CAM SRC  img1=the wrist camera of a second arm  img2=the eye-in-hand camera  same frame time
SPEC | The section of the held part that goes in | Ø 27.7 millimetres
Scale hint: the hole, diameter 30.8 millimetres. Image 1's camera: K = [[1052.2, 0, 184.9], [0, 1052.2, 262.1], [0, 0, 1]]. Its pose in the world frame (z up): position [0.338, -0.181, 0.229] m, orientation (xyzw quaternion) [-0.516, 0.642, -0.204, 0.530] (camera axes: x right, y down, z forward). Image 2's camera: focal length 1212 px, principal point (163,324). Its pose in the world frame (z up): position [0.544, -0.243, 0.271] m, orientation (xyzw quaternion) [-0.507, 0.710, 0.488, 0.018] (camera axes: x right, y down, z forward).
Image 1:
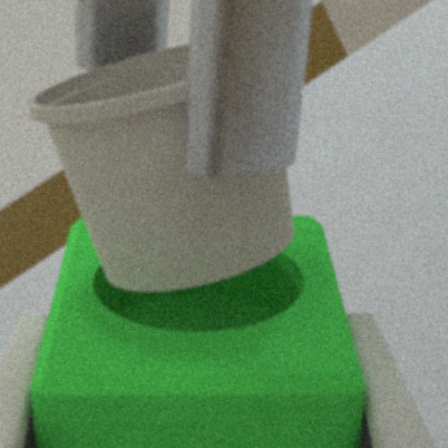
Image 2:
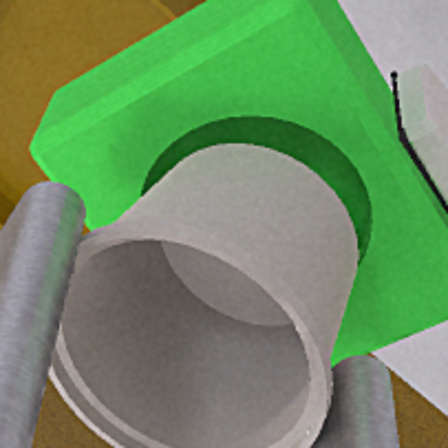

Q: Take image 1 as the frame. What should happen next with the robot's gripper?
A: Swing the held part's tail end 13 degrees right and 7 degrees to the near side, pivoting on its leading end. Then slide it straight in.
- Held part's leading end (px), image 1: (199,251)
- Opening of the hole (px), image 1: (197,278)
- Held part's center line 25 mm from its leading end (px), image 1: (157,82)
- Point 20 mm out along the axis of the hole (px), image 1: (197,149)
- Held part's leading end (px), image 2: (253,239)
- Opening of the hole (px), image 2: (254,221)
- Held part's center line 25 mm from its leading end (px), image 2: (181,354)
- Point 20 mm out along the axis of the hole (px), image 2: (241,309)
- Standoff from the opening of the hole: 4.5 mm
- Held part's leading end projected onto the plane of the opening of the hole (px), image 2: (256,221)
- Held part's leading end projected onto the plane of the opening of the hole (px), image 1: (199,279)

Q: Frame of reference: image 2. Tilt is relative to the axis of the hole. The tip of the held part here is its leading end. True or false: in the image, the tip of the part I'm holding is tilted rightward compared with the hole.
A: True

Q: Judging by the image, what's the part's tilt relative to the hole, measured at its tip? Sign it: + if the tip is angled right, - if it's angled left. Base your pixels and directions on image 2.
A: 15°
